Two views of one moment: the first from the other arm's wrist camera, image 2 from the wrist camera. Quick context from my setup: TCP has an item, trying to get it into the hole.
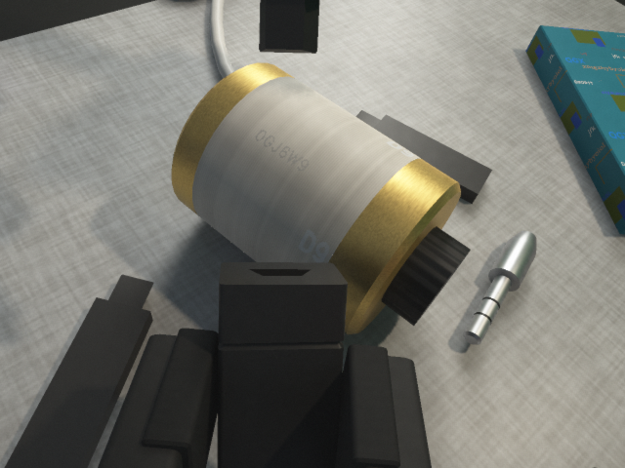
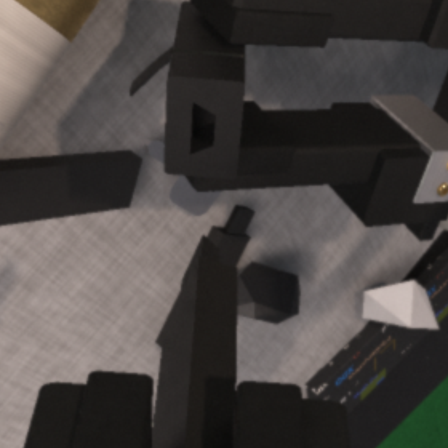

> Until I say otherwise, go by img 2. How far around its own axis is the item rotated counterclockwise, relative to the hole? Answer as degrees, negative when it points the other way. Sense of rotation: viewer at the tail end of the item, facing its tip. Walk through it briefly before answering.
Across its tip, its midline runs from [192, 256] to [212, 262]
Matched to the hole, that would run from [192, 258] to [212, 259]
So it's rolled about 17° clockwise
Answer: -17
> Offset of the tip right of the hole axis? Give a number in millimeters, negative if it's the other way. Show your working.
Tip at [202, 259], hole at [202, 129]
Gap along the axis ≈ 42.3 mm
Pushed straight in, it lands at [212, 133]
Its miss has a component of 9.8 px right
Scale that way ≈ 4.66 px/mm
Offset = 9.8 / 4.66 = 2.1 mm
Answer: 2.1
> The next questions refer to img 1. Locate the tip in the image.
[285, 51]
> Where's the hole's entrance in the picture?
[281, 272]
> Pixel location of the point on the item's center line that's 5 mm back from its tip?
[286, 21]
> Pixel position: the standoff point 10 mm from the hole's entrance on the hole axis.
[282, 223]
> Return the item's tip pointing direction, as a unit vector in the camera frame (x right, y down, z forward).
[-0.05, 0.98, 0.20]
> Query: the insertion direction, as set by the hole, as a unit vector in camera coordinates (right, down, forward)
[-0.05, 0.98, 0.19]
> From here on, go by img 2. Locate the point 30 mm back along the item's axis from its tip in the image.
[193, 392]
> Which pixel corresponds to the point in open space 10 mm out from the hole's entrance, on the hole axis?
[200, 154]
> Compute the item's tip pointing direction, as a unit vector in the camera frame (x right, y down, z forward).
[0.01, -0.59, 0.81]
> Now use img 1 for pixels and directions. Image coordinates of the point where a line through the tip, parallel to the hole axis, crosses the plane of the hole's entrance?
[278, 275]
